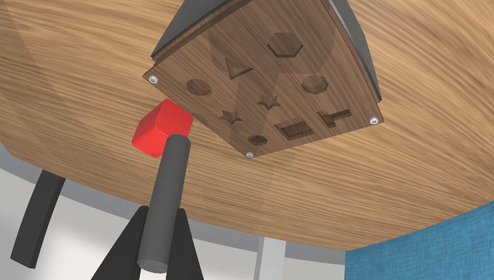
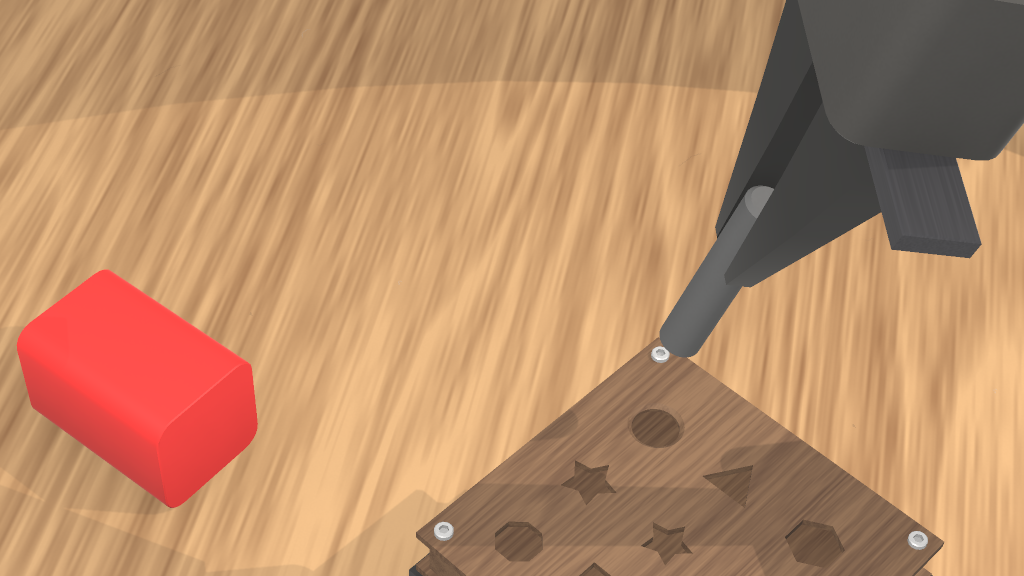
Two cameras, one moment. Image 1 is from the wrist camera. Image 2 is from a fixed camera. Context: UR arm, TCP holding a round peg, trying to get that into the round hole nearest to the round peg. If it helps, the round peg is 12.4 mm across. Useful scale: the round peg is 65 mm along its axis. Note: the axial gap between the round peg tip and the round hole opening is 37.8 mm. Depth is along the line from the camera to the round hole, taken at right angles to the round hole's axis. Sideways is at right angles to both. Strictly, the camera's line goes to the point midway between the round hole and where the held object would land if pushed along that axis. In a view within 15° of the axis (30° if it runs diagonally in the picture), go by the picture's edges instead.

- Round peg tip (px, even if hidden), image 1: (179,141)
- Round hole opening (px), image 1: (197,89)
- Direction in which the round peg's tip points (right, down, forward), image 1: [0.01, -0.70, 0.71]
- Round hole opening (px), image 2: (656,425)
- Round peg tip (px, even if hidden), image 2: (678,341)
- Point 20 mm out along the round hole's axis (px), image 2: (663,382)
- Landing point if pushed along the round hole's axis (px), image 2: (664,424)
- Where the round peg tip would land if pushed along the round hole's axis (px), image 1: (197,86)

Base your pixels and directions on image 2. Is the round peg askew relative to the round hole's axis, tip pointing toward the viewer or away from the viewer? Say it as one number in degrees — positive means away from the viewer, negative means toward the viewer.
+4

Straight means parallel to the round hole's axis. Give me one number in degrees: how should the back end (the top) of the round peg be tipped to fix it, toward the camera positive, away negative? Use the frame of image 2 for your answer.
-4°

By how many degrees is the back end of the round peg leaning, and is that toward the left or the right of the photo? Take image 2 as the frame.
15°, toward the right.

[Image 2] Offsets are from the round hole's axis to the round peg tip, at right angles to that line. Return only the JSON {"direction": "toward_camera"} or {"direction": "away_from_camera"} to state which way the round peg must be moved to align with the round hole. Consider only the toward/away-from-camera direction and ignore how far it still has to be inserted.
{"direction": "toward_camera"}

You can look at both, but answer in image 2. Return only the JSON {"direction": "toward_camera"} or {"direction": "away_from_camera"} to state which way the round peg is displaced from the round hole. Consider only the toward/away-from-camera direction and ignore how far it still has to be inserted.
{"direction": "away_from_camera"}

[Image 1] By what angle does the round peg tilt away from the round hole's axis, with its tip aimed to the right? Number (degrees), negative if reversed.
-3

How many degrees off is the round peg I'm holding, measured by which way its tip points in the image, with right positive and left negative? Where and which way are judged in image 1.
-3°
